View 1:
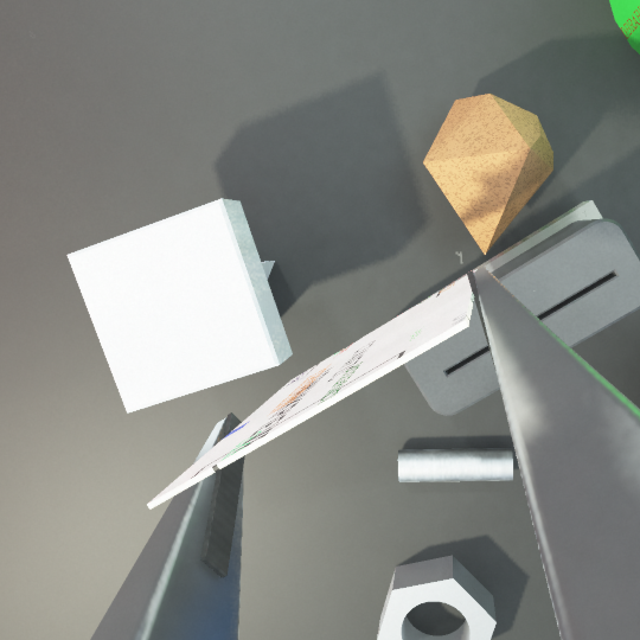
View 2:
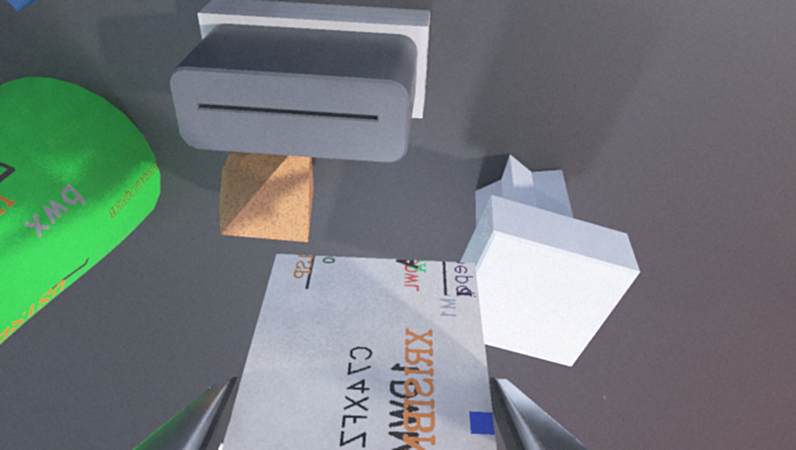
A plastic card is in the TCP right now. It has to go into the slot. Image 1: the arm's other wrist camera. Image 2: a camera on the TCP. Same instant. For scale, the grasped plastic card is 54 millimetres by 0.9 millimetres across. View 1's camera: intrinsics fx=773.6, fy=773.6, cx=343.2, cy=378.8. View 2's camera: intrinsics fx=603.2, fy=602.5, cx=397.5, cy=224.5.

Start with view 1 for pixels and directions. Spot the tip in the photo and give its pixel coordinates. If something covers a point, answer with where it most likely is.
(381, 327)
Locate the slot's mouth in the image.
(528, 324)
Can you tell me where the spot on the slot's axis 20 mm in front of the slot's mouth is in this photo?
(537, 333)
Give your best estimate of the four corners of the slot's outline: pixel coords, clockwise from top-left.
(448, 369), (611, 273), (613, 277), (450, 373)
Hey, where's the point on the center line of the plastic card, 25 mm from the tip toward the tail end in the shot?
(365, 345)
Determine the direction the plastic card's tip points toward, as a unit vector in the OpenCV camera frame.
[0.19, -0.21, 0.96]
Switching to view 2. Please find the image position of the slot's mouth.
(286, 112)
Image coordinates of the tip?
(376, 259)
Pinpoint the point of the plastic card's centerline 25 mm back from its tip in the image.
(370, 327)
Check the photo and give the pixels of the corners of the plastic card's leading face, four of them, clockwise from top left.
(281, 253), (470, 262), (469, 264), (282, 256)
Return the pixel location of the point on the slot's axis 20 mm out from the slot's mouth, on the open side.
(269, 146)
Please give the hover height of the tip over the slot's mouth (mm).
36.2
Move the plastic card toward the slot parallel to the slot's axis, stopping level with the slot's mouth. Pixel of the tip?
(389, 185)
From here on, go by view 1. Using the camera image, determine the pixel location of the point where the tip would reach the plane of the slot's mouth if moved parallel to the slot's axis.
(391, 312)
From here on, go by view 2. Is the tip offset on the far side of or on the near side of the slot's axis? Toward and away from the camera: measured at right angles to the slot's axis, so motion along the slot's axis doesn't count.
Far side
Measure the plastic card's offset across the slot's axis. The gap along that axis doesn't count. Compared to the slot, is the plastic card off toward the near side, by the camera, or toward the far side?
Toward the far side, 13.3 mm.
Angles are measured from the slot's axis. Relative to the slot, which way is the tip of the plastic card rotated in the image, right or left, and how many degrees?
Left, 4 degrees
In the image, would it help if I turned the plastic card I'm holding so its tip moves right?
Yes
